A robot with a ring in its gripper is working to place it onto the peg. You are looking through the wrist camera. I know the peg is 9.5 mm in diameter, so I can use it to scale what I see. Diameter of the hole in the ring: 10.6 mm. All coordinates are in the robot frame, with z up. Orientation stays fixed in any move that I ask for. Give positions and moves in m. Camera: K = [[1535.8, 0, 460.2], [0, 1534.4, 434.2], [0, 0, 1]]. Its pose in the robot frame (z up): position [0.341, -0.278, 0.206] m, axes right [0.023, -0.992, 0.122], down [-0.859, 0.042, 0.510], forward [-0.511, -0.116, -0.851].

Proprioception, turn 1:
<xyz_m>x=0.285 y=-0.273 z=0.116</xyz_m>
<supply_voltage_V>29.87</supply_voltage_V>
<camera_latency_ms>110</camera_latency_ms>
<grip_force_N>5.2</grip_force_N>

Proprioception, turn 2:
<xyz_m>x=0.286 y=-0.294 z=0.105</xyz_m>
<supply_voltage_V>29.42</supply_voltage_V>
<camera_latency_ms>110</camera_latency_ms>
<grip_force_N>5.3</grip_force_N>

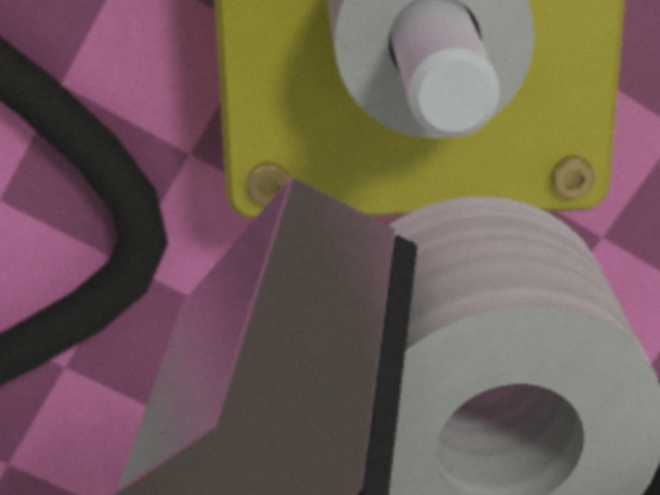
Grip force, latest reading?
5.3 N
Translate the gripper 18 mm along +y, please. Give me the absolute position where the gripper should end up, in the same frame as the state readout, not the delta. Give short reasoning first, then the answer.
Now at x=0.286 y=-0.294 z=0.105
Move by x=0.000 y=0.018 z=0.000
x: 0.286 + 0.000 = 0.286
y: -0.294 + 0.018 = -0.276
z: 0.105 + 0.000 = 0.105
Answer: x=0.286 y=-0.276 z=0.105
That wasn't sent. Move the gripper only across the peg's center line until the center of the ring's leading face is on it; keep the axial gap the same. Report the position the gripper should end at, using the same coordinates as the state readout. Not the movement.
x=0.290 y=-0.298 z=0.105
